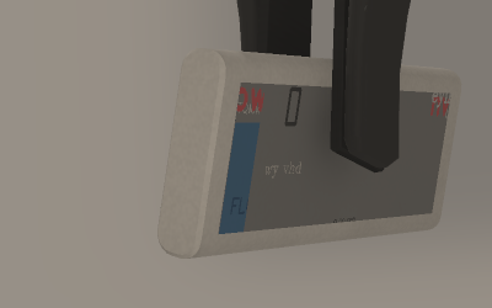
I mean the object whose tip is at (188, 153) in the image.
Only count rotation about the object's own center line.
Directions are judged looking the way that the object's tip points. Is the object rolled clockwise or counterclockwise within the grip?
counterclockwise
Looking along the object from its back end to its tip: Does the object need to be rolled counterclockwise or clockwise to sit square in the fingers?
clockwise
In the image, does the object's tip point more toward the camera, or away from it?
toward
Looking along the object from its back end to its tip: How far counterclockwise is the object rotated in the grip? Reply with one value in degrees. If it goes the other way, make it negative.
+19.1
